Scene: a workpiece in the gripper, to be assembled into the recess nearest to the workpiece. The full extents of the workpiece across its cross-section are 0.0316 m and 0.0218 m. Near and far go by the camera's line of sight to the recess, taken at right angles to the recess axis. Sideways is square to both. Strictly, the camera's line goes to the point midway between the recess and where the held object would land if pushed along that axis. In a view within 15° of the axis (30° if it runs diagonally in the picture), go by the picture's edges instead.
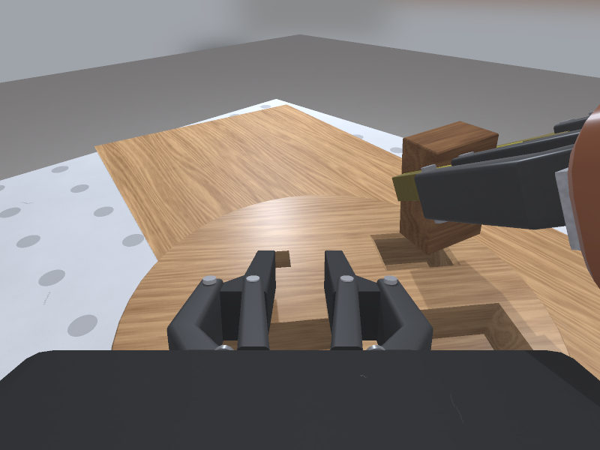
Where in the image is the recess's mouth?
[412, 249]
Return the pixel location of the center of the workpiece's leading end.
[438, 233]
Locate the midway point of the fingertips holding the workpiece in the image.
[436, 175]
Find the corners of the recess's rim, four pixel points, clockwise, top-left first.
[374, 236], [434, 232], [455, 262], [388, 268]
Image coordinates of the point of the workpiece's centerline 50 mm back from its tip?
[448, 140]
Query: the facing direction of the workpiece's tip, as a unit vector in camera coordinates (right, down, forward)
[0.13, 0.82, 0.56]
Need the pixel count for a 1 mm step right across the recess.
1.9
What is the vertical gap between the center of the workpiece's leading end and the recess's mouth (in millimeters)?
13.5 mm
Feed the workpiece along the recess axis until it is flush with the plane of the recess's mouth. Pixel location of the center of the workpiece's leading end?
[432, 254]
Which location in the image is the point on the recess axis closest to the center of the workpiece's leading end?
[417, 229]
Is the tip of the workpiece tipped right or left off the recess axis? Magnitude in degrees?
right, 7°
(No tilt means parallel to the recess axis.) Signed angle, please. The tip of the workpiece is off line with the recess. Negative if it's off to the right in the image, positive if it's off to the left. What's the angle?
-7°
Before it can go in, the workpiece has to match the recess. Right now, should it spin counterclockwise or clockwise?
clockwise
